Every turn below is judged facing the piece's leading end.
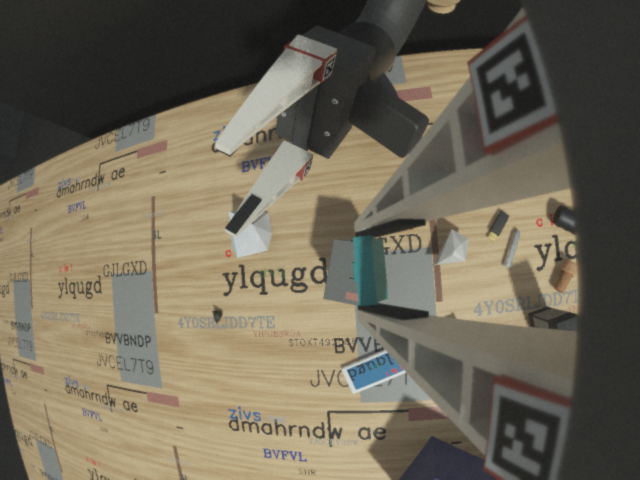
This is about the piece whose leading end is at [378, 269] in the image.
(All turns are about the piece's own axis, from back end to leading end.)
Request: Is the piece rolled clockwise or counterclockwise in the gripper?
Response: Clockwise
